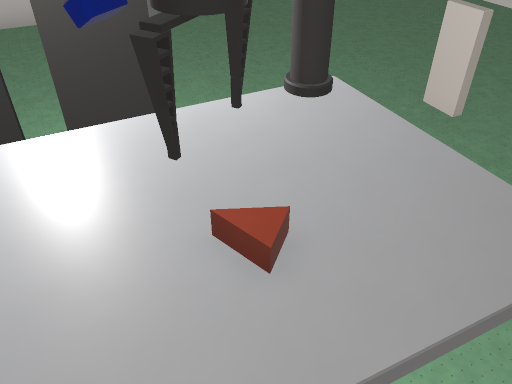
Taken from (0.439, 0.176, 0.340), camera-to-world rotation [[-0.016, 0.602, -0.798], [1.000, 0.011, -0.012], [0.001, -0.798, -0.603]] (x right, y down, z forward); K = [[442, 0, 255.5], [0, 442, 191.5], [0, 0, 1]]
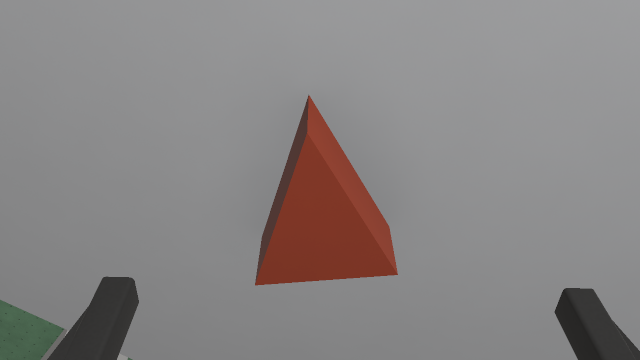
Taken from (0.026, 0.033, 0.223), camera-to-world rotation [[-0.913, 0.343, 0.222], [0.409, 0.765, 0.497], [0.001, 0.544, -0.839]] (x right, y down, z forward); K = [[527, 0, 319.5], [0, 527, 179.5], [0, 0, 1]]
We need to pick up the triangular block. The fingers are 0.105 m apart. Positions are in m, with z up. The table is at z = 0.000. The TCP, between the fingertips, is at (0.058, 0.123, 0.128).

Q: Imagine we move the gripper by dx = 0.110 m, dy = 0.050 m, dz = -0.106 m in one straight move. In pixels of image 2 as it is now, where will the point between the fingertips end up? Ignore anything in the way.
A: (177, 272)

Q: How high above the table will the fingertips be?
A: 0.022 m

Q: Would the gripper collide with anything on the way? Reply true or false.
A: true

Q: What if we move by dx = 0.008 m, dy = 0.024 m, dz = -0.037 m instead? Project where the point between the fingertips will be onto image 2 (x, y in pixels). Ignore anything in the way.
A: (349, 270)

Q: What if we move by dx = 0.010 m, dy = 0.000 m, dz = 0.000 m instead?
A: (312, 306)
